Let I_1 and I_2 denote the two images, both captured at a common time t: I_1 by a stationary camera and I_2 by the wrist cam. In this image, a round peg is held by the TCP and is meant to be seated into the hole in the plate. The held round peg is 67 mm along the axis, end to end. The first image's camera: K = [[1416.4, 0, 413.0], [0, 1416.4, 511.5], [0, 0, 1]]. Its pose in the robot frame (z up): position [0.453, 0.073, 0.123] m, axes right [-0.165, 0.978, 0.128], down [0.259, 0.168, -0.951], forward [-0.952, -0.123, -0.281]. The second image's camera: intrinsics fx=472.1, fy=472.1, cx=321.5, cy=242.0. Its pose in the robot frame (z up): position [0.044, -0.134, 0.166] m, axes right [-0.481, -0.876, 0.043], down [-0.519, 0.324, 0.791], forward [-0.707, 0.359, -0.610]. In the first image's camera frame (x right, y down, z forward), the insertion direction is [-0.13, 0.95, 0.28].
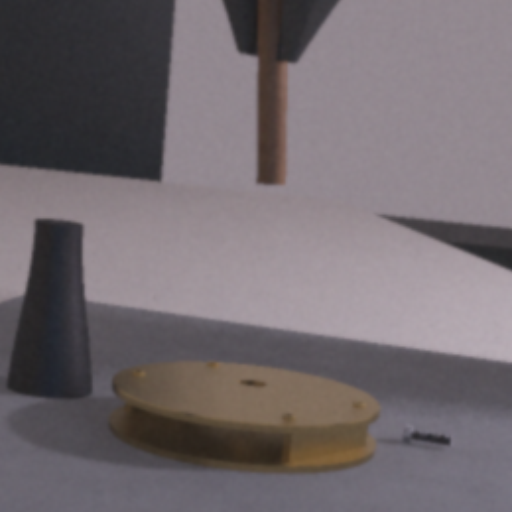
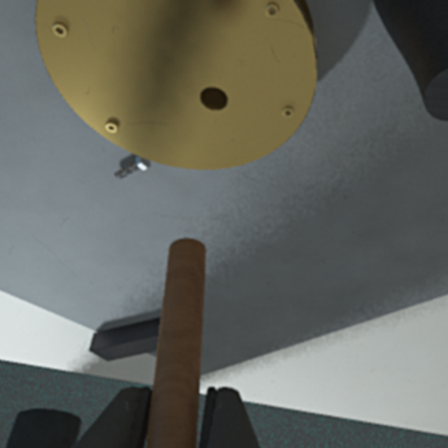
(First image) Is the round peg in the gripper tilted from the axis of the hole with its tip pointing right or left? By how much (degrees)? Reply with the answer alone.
right, 5°
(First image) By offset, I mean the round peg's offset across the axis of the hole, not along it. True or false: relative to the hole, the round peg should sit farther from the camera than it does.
True
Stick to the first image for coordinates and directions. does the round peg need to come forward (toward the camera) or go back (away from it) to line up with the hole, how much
back, 1 mm
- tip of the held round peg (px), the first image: [271, 184]
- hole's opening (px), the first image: [253, 383]
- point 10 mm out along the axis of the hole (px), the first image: [255, 355]
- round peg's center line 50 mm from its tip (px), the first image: [273, 30]
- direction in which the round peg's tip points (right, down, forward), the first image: [-0.04, 0.96, 0.27]
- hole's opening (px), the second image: [214, 98]
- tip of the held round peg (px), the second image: [187, 249]
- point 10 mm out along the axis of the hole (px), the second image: [211, 116]
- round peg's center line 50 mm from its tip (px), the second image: [172, 433]
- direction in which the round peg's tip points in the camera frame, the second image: [-0.12, -0.76, 0.64]
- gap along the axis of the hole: 70 mm
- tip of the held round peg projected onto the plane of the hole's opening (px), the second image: [212, 96]
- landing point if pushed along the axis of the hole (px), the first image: [251, 383]
